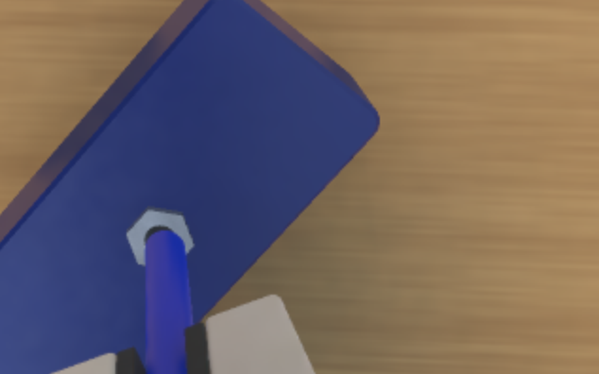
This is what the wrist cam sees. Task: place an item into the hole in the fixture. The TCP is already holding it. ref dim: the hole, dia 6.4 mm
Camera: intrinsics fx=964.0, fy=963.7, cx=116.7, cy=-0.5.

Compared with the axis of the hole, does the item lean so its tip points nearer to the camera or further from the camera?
further

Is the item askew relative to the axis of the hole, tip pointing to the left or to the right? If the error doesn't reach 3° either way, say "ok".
ok

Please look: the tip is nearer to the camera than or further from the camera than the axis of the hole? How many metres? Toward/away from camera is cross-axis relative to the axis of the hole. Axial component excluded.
nearer, 0.0197 m

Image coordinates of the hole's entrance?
[160, 240]

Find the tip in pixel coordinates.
[165, 249]

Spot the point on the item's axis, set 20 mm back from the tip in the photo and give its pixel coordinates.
[168, 316]

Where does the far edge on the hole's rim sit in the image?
[160, 254]

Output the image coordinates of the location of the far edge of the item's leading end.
[165, 268]

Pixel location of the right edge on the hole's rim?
[176, 240]

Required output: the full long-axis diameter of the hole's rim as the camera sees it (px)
32 px

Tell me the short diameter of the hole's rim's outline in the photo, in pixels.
30 px

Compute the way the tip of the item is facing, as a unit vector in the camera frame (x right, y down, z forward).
[0.02, -0.18, 0.98]

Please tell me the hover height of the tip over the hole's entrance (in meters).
0.0437 m

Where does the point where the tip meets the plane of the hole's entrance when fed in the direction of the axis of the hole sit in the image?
[162, 145]

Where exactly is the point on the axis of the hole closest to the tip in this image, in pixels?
[161, 368]

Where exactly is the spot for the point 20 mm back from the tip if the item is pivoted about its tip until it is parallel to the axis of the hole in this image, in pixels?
[166, 320]
